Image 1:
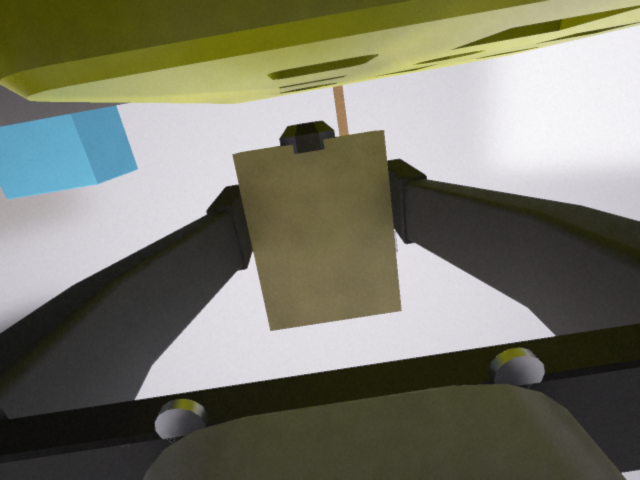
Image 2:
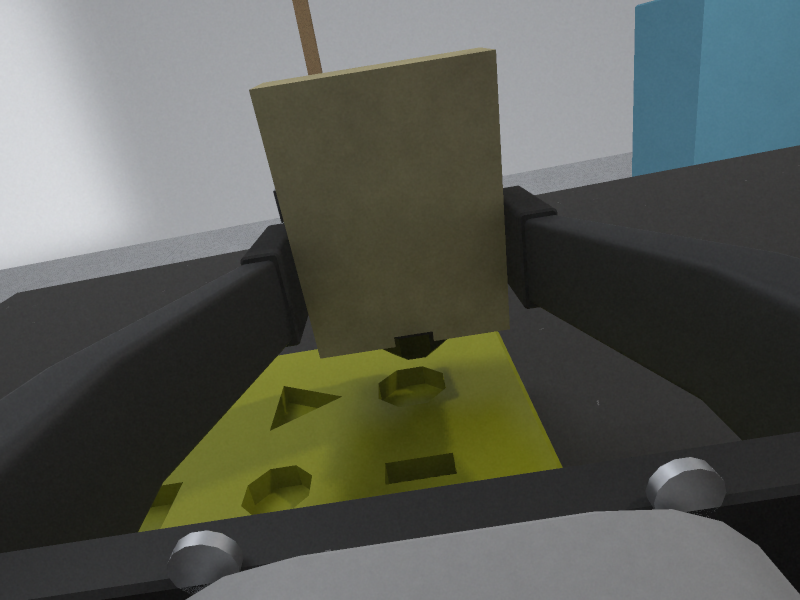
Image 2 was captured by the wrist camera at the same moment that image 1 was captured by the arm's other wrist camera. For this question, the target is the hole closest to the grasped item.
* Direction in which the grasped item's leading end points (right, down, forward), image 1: [-0.15, -0.95, -0.29]
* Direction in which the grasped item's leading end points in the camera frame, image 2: [0.14, 0.87, 0.47]
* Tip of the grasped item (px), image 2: (415, 346)
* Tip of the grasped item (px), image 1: (304, 123)
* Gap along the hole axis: 11 mm
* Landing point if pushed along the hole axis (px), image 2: (420, 378)
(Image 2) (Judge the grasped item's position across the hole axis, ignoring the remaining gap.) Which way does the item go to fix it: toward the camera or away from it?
Toward the camera, 3 mm.
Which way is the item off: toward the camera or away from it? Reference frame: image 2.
Away from the camera, 3 mm.
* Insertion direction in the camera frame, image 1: [-0.16, -0.92, -0.36]
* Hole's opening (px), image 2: (411, 385)
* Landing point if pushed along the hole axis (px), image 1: (299, 90)
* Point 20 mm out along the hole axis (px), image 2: (399, 322)
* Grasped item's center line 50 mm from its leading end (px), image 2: (387, 169)
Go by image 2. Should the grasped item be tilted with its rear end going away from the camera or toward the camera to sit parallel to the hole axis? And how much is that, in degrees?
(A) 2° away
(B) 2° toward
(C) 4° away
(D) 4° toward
C
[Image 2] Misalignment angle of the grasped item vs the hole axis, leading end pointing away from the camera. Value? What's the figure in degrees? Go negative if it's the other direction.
4
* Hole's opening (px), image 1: (308, 88)
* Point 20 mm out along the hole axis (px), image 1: (318, 150)
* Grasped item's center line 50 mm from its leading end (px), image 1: (326, 259)
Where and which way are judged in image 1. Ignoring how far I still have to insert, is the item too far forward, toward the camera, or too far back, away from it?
It's too far back.
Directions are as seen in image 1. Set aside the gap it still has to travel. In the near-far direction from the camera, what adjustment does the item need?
Move it nearer the camera.
